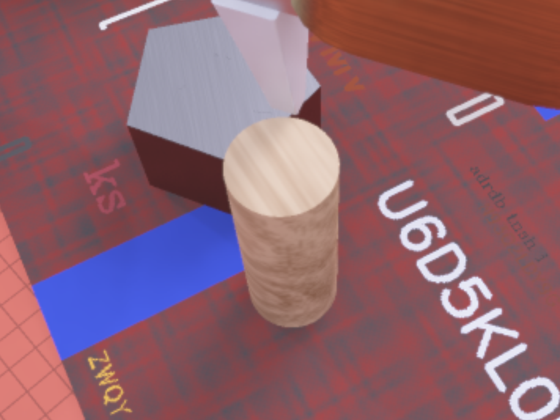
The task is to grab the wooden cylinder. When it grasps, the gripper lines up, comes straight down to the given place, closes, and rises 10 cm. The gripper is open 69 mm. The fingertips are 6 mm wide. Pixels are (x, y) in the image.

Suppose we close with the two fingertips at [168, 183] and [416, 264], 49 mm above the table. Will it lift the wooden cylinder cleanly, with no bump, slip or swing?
Yes
